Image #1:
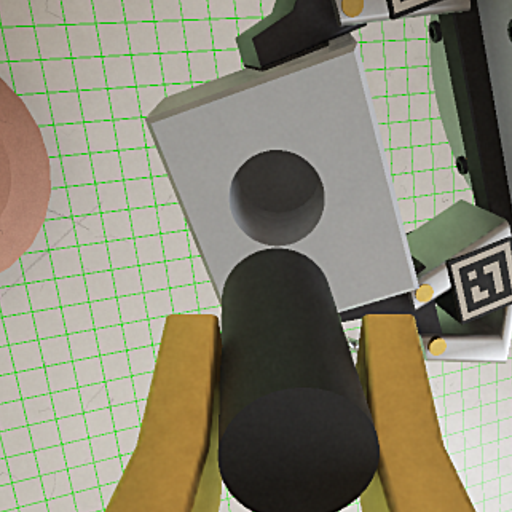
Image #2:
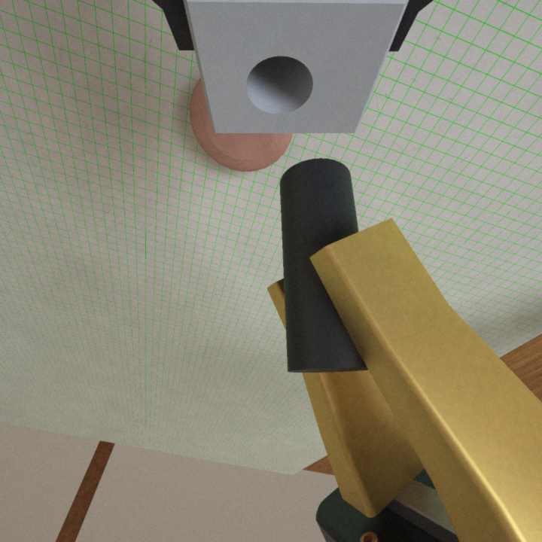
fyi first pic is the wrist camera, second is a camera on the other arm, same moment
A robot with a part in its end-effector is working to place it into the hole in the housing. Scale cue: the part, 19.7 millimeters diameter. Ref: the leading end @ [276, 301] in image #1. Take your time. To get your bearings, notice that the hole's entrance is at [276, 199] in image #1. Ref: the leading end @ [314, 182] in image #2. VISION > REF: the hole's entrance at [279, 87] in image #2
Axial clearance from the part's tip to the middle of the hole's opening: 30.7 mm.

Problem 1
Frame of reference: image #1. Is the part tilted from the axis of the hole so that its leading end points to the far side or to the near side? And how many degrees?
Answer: 1° to the far side
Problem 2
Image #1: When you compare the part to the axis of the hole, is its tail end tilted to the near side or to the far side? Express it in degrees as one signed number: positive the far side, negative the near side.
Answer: -1
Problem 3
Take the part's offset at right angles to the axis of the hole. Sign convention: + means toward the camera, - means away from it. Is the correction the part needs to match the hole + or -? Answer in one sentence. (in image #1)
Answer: The correction is +.
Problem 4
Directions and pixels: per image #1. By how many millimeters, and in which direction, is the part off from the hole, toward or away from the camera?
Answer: 9.7 mm away from the camera
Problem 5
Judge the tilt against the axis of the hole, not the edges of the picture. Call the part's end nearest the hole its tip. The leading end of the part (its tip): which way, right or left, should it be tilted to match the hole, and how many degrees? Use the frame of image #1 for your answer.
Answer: Right, 4°
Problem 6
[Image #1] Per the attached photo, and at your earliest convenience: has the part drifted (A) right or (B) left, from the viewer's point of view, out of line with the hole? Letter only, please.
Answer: A
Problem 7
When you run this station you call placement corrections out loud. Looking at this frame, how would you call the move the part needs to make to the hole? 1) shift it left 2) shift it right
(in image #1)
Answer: 1
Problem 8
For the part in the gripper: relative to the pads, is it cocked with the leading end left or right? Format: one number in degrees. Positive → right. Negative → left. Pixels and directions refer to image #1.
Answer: -4
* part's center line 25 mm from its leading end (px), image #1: [285, 364]
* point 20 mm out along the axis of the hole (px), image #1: [275, 229]
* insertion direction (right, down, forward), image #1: [0.00, -0.52, 0.85]
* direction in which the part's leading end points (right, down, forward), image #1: [-0.07, -0.51, 0.86]
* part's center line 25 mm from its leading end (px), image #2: [322, 265]
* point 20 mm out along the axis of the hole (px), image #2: [281, 144]
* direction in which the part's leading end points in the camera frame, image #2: [-0.02, -0.93, 0.35]
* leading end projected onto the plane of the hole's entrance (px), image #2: [309, 95]
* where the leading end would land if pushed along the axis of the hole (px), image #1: [278, 244]
